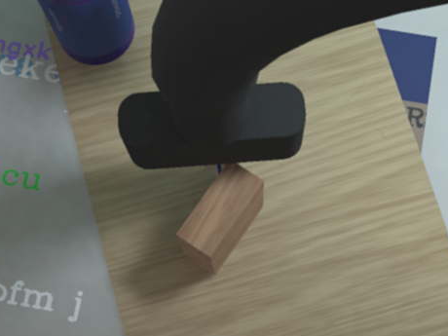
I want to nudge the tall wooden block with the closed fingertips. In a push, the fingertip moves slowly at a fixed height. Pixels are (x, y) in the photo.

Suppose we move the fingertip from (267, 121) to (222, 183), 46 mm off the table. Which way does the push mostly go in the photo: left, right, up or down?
down

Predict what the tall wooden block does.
It slides, and turns counterclockwise by about 10° (seen from above).
